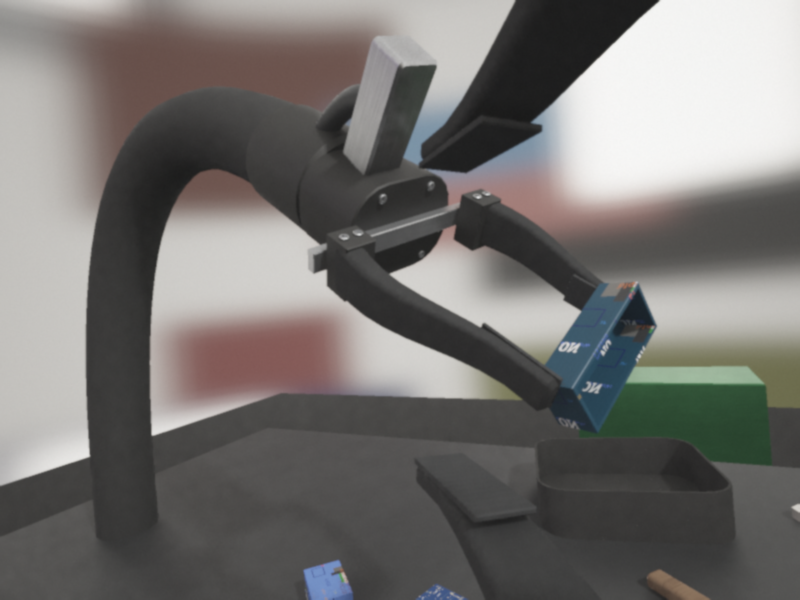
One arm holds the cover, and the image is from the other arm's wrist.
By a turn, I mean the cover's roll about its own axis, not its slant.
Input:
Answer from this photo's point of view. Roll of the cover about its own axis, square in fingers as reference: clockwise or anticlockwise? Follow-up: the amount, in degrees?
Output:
21.2° anticlockwise
